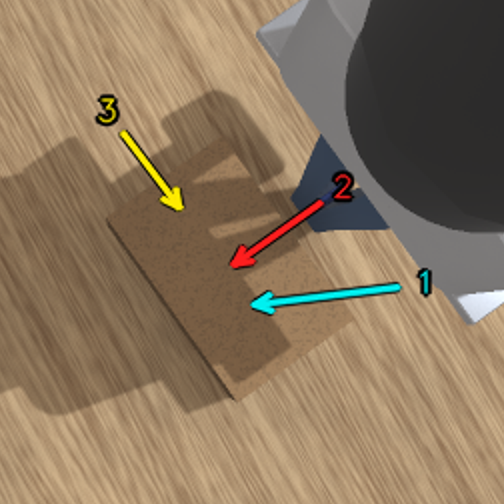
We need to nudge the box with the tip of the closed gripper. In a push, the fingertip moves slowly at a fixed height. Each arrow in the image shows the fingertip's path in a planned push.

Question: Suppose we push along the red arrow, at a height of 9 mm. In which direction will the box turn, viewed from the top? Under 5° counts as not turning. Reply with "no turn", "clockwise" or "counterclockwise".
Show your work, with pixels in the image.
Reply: The push goes from (320, 203) to (234, 264).
In the image, it goes mostly left.
The center of mass is at (225, 270).
The push's line passes through the center of mass.
Pushing left, through the center of mass, slides it with almost no turn.
Answer: no turn
